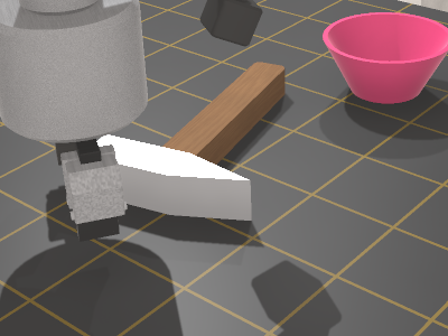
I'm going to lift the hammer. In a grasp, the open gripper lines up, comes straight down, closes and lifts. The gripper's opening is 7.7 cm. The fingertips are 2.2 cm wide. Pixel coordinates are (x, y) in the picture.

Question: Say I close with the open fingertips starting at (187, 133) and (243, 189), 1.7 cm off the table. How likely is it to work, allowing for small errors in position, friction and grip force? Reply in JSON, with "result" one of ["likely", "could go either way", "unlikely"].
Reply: {"result": "unlikely"}
